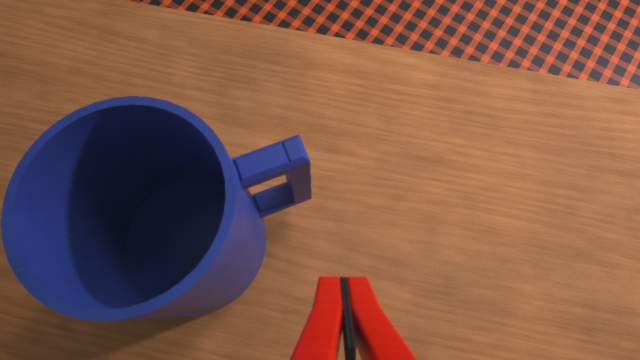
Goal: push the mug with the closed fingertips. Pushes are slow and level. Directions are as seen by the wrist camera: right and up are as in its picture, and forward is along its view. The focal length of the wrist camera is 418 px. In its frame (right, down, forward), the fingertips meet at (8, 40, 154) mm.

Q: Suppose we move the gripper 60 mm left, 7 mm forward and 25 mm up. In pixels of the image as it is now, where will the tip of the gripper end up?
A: (186, 218)

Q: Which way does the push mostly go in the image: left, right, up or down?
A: left

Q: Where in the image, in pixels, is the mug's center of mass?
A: (184, 223)

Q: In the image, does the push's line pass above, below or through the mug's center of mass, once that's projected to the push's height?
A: Through it

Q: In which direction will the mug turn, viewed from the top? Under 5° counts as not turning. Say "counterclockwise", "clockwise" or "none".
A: none

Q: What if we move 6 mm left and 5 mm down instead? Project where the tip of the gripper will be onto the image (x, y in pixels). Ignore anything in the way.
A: (325, 302)

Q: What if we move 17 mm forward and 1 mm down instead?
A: (340, 279)

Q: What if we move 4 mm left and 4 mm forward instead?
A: (331, 285)
